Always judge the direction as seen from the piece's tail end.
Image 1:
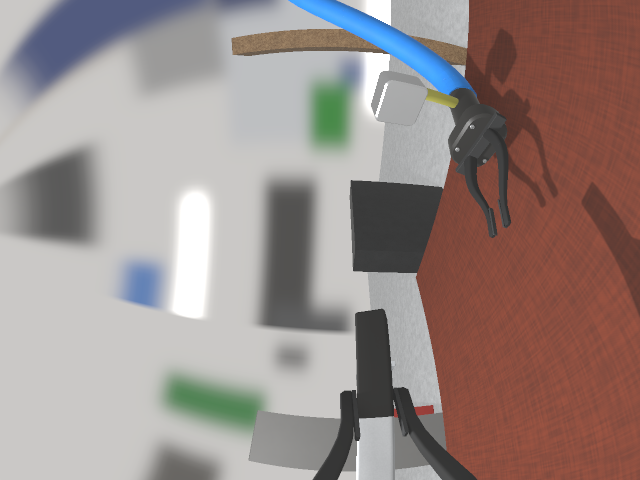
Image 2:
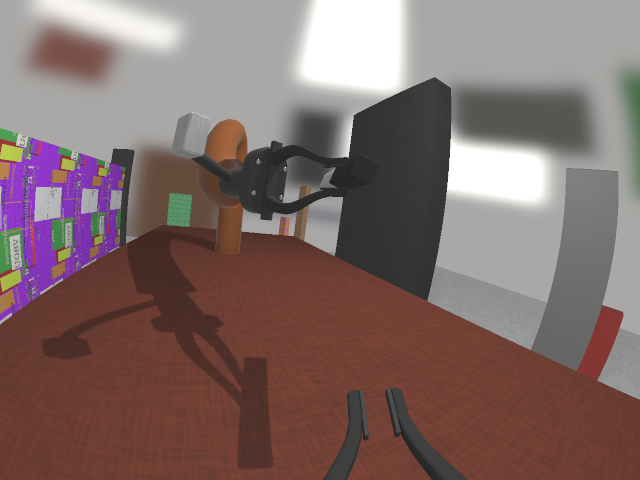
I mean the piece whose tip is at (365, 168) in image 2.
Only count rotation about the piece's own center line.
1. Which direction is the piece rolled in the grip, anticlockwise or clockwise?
anticlockwise
